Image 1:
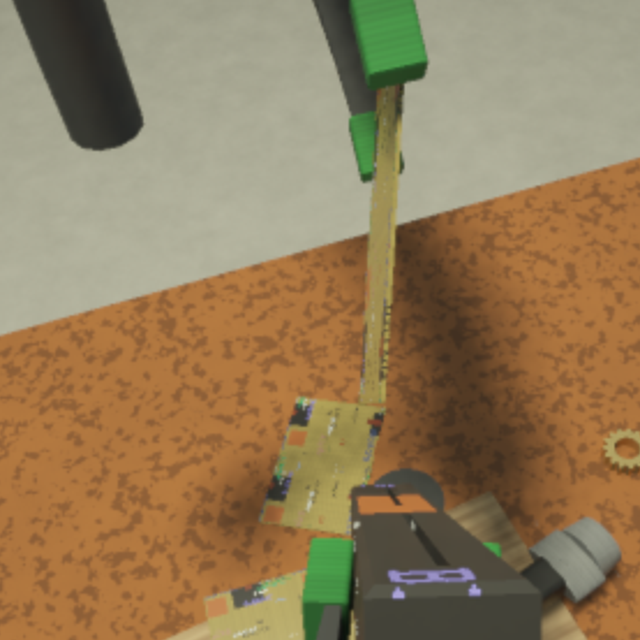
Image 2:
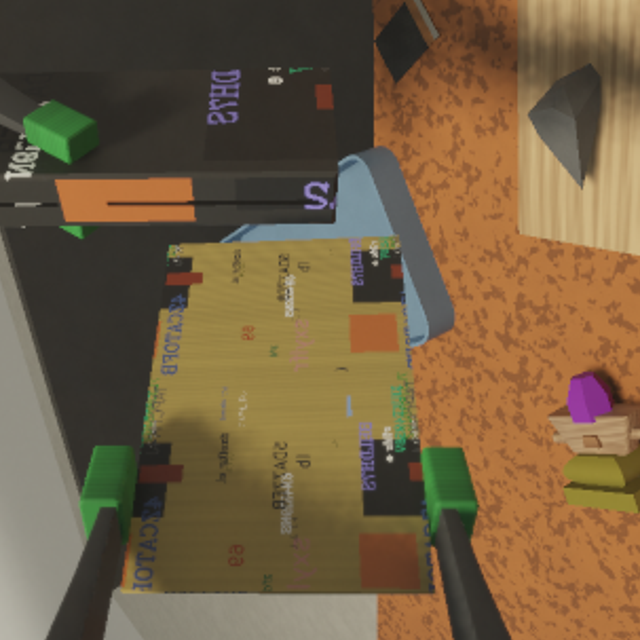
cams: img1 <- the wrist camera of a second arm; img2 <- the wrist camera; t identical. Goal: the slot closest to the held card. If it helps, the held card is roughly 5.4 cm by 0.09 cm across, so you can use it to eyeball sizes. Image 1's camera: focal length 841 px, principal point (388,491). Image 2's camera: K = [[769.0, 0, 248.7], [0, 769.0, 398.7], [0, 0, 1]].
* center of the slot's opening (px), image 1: (391,494)
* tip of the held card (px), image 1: (370,404)
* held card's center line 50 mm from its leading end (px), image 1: (383,182)
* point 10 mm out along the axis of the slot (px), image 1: (390,447)
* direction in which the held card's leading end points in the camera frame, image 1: [-0.06, 0.99, 0.09]
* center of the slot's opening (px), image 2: (212,203)
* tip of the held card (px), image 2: (282,241)
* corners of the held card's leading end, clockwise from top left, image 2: (175,244), (393,235), (392,238), (175,246)
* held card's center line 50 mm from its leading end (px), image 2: (278,418)
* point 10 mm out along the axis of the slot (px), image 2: (210,227)
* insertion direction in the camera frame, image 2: [0.02, -0.77, 0.64]
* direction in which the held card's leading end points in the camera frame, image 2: [0.04, -0.82, 0.57]
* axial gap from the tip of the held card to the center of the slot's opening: 19.7 mm
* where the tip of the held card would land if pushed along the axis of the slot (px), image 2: (282,191)
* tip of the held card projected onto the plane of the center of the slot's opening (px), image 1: (372,488)

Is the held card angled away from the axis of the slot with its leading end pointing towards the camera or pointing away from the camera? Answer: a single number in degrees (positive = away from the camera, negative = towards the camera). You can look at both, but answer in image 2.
-5

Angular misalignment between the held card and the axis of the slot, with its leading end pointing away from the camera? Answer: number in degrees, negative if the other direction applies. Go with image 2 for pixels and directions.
-5

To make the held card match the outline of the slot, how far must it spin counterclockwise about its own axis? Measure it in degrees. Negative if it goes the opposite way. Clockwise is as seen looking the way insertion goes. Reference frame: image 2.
-4

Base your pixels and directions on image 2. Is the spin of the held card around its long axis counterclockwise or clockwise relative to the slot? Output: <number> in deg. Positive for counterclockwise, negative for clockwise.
4

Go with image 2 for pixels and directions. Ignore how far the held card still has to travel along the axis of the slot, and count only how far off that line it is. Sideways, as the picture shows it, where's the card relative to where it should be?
Too far right

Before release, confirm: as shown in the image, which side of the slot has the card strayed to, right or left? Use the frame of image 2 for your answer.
Right

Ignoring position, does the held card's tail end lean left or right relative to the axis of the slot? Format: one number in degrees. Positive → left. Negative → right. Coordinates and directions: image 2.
1

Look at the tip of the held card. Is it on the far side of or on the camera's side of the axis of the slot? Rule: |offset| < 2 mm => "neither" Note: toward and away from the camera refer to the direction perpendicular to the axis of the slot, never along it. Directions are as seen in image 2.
camera's side

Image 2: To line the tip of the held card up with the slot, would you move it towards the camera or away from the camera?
away

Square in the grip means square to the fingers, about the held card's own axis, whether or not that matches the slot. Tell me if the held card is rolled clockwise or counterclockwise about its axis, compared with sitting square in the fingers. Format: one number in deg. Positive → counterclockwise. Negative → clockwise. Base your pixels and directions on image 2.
4

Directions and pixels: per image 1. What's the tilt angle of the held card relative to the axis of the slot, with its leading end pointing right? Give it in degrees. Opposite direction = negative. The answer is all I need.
-5

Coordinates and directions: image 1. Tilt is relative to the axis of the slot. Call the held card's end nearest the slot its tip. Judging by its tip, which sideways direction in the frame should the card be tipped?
Right
